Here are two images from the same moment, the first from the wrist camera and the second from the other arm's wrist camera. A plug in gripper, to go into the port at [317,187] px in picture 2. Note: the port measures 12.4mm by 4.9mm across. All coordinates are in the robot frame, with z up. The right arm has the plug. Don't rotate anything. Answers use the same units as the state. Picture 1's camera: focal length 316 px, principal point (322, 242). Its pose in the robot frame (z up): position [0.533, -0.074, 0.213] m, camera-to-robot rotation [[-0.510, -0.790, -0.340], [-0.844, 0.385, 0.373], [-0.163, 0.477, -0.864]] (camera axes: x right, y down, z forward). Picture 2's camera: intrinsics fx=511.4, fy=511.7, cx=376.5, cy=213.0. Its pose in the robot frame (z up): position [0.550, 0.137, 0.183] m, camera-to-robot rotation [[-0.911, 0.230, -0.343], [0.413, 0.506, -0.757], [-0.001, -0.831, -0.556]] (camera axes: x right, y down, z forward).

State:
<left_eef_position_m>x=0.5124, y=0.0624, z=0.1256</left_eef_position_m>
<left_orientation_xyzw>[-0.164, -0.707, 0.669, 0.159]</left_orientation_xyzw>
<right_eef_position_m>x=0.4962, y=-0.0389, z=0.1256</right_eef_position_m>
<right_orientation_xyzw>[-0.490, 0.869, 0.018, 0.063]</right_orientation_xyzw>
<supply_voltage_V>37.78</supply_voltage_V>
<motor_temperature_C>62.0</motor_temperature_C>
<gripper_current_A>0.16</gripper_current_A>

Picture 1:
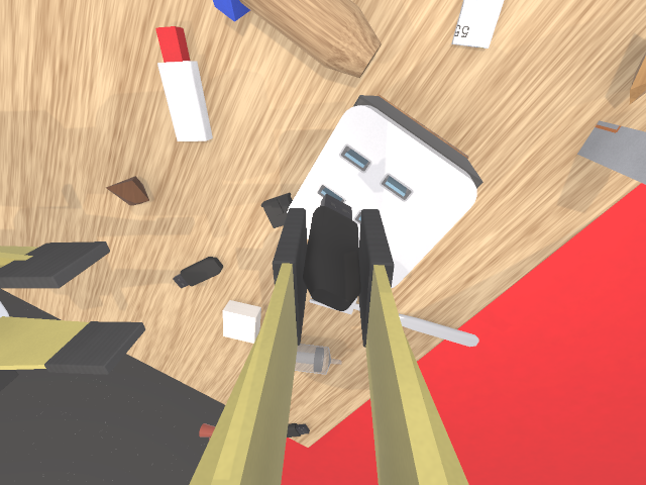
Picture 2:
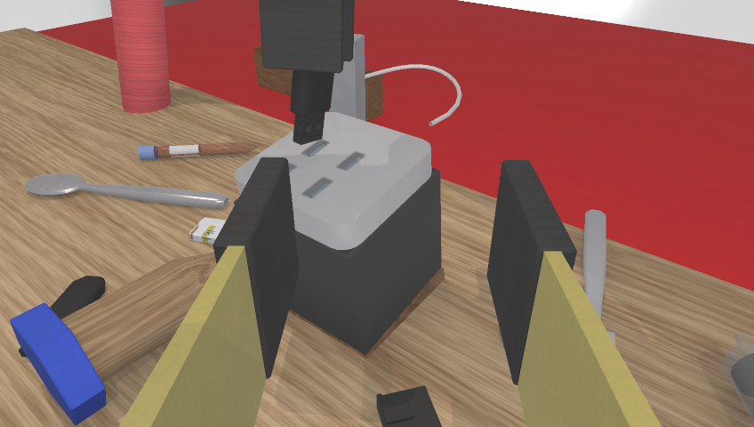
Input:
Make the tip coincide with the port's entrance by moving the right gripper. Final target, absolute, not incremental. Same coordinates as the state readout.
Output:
x=0.4955, y=-0.0329, z=0.1075
